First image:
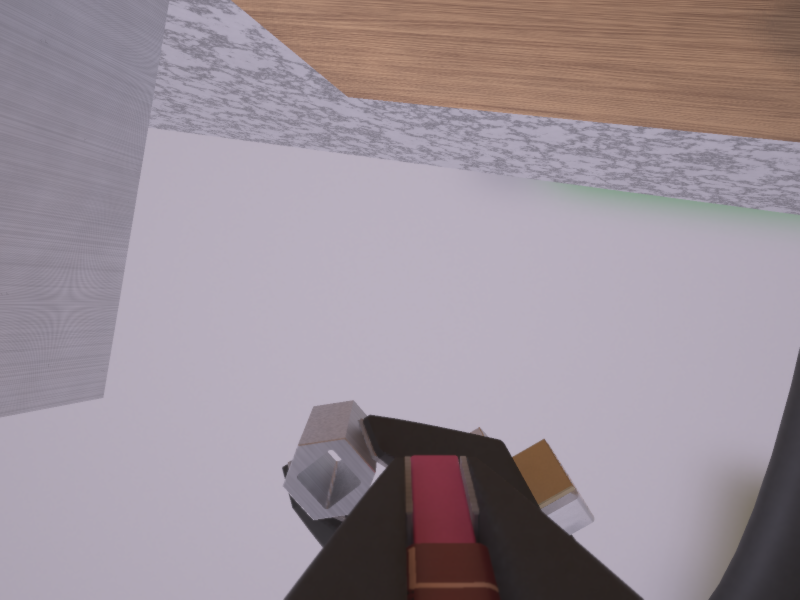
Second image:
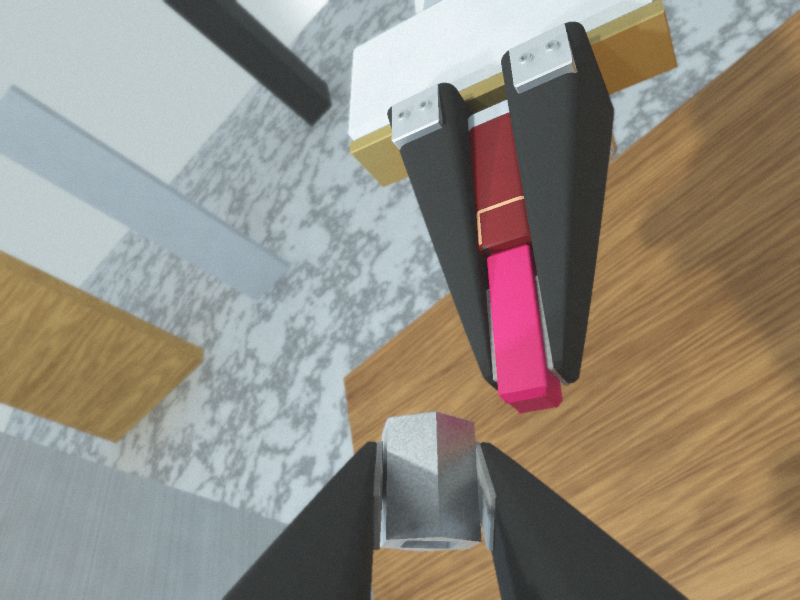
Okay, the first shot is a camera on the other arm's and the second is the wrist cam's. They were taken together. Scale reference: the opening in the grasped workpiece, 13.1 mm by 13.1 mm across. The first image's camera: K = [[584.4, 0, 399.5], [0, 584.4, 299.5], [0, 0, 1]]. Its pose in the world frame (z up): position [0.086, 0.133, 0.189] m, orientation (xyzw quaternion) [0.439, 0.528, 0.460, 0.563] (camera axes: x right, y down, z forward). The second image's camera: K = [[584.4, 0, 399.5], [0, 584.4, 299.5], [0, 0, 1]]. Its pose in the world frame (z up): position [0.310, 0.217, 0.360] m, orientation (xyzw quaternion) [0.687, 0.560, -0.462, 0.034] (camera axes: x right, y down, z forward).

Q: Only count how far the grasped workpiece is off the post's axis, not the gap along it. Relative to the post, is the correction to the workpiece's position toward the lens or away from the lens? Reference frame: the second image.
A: Toward the lens

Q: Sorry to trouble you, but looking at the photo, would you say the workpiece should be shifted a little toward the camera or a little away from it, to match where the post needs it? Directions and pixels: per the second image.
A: toward

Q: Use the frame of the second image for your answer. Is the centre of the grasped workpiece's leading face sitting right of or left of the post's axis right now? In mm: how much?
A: Left, 27.1 mm

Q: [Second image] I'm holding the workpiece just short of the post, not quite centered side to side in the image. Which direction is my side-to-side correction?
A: Rightward.

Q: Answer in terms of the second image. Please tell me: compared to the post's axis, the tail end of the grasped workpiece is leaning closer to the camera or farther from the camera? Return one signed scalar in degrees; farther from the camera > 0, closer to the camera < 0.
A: 0

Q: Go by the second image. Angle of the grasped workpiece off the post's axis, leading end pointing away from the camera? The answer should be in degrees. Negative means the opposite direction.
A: 0
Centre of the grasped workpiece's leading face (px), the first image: x=328, y=479
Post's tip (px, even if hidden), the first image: x=433, y=474
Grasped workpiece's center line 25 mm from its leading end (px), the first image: x=338, y=441
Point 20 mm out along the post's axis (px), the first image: x=429, y=443
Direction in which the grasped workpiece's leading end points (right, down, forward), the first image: [0.00, 0.18, -0.98]
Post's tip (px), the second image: x=531, y=405
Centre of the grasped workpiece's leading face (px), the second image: x=426, y=426
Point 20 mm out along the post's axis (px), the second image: x=541, y=487
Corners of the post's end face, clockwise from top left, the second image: x=504, y=402, x=545, y=394, x=559, y=407, x=519, y=414
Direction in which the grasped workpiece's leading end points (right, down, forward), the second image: [0.00, -0.87, 0.50]
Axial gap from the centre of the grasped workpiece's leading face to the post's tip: 1.5 mm
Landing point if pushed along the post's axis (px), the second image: x=426, y=421
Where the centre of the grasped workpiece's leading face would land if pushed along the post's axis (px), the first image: x=328, y=482
